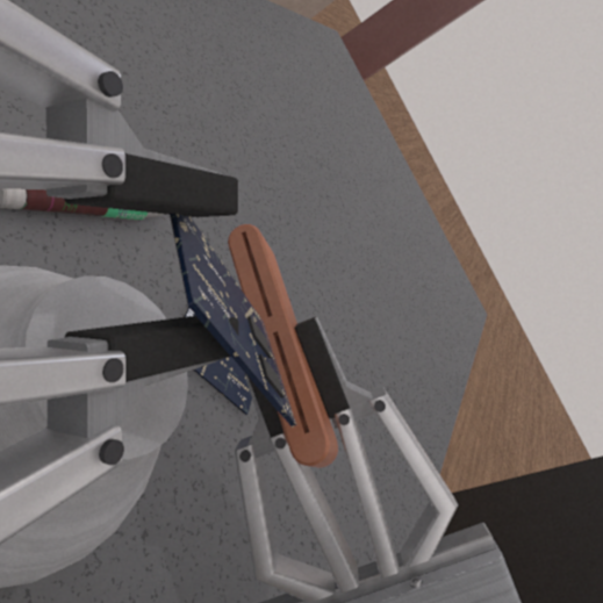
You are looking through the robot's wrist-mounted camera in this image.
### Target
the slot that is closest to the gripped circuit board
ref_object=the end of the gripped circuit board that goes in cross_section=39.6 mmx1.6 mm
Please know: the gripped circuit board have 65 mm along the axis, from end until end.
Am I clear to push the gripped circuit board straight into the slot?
Not yet. Tilt the gripped circuit board's back end 8 deg right and 16 deg down in the image, pivoting on its tip. Twist it 4 deg clockwise, as seen from its back end. Move the gripped circuit board 3 mm left and 3 mm up in the image. Then guide it straight in.
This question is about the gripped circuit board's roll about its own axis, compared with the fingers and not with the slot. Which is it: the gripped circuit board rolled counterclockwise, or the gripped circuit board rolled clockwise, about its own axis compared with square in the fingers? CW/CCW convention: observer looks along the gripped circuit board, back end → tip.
Counterclockwise
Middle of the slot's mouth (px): (290, 380)
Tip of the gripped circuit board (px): (276, 370)
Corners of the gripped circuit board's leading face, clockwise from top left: (259, 324), (263, 322), (296, 425), (291, 427)
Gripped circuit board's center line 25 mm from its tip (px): (246, 330)
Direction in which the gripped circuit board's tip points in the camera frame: [0.30, 0.60, 0.74]
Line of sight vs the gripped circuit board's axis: 34 deg
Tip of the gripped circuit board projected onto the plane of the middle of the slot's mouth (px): (298, 388)
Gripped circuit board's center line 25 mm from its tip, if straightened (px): (255, 354)
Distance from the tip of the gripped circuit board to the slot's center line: 4 mm
